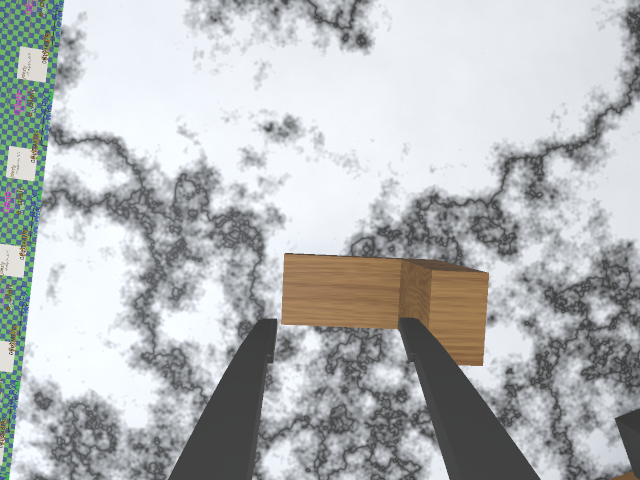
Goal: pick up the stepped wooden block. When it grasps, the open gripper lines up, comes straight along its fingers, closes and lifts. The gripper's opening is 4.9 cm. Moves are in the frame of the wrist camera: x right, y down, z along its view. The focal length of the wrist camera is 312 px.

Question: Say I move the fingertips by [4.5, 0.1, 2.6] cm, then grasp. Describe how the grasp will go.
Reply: It's held firmly, and lifts cleanly.

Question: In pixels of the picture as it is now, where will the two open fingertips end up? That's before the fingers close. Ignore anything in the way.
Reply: [376, 310] and [475, 309]

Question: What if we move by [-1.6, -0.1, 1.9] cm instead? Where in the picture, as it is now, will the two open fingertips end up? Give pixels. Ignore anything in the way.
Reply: [249, 308] and [354, 307]

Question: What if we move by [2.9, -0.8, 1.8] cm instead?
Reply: [346, 294] and [452, 294]
